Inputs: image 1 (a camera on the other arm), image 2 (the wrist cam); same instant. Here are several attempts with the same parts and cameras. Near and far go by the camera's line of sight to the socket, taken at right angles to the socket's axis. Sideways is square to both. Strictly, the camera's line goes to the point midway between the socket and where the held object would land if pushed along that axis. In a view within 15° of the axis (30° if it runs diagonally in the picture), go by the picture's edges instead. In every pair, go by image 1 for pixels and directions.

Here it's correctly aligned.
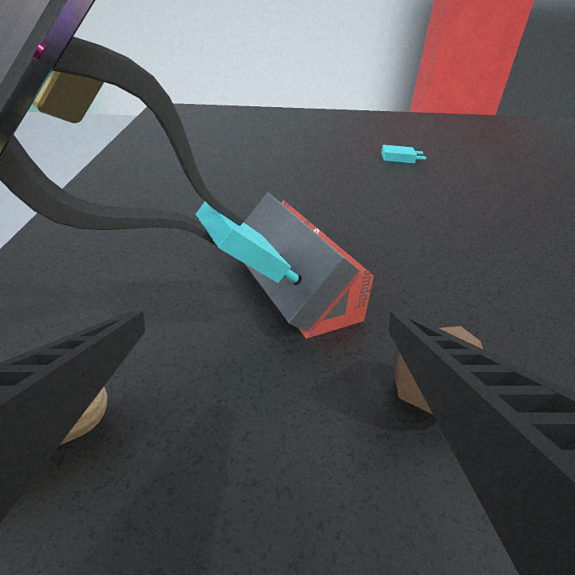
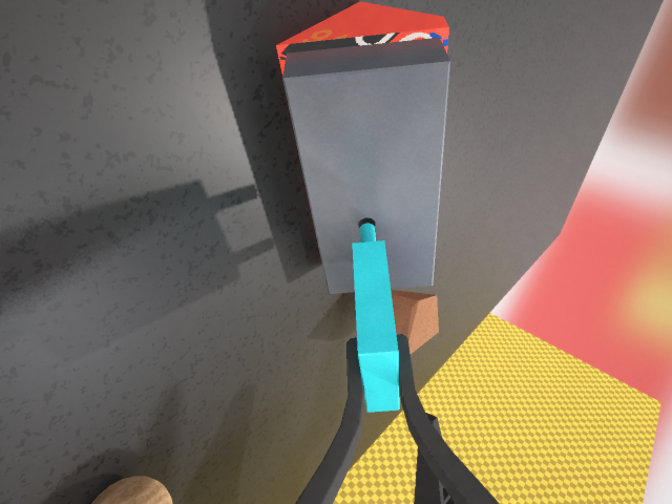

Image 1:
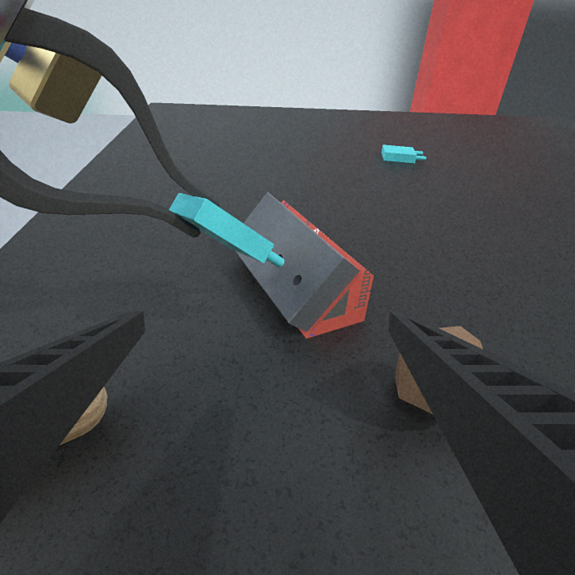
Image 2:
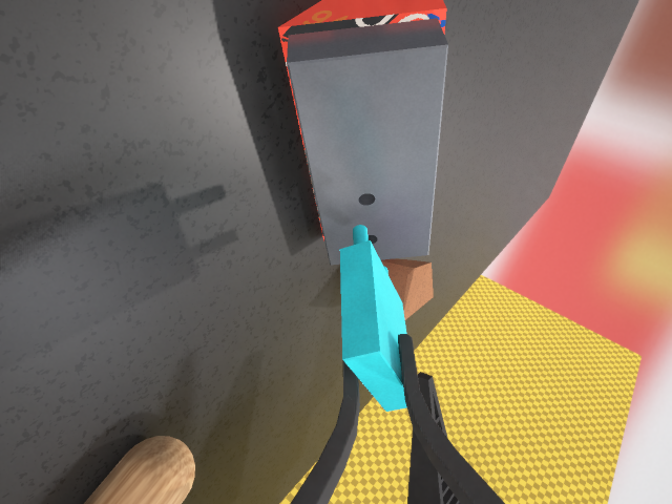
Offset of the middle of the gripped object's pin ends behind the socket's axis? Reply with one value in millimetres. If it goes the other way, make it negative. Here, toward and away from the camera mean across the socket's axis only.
0.0

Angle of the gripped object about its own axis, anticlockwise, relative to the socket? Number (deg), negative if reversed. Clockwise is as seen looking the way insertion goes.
16
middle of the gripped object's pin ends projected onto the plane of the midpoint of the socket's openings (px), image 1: [287, 269]
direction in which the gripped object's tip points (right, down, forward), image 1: [0.69, 0.41, 0.60]
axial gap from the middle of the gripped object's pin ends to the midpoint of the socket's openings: 14.5 mm

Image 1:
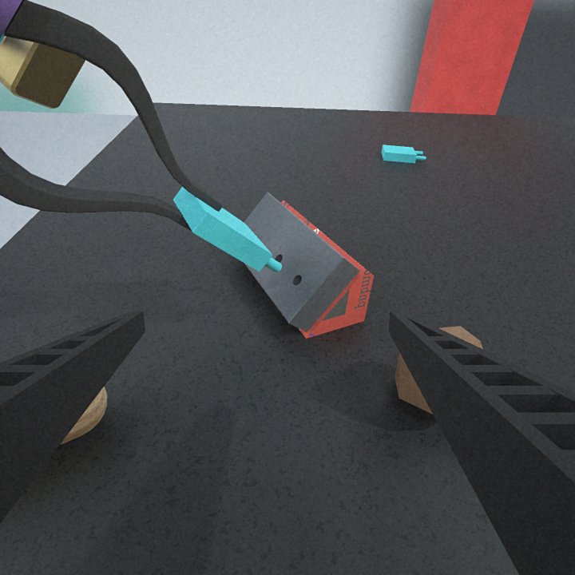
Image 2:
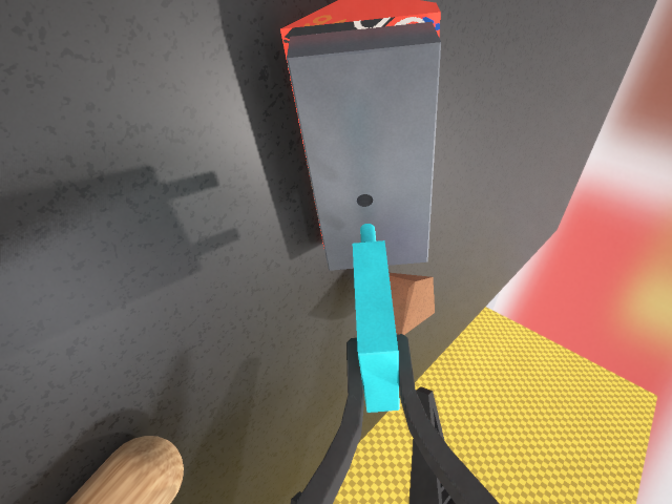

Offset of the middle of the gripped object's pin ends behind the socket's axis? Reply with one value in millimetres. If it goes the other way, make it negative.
0.3

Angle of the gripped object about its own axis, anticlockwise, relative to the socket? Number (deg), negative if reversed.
0

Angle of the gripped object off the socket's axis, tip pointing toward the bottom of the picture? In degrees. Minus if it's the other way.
0
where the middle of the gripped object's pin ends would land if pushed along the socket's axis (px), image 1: [287, 268]
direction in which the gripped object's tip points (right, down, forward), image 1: [0.64, 0.38, 0.67]
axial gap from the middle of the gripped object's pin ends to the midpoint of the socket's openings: 15.0 mm

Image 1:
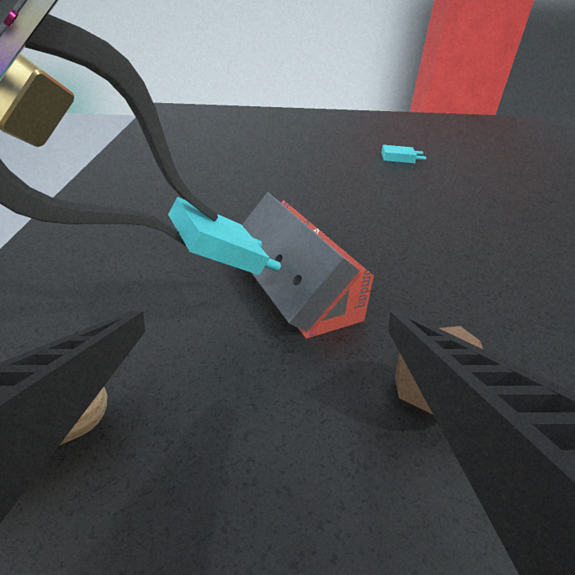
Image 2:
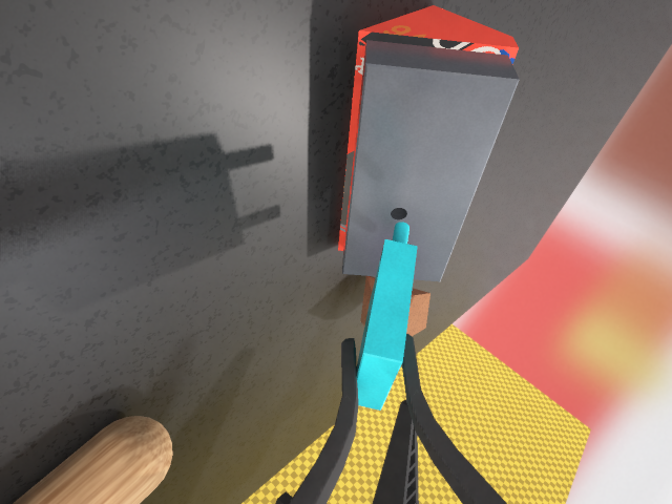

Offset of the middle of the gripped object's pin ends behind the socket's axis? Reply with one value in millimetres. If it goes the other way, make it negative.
6.0

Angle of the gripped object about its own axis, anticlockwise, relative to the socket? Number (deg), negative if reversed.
-1

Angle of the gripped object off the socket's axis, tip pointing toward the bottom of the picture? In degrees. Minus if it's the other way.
-9
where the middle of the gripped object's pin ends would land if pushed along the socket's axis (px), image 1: [282, 264]
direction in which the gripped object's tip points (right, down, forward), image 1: [0.70, 0.23, 0.67]
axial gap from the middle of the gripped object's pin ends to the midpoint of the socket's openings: 11.8 mm
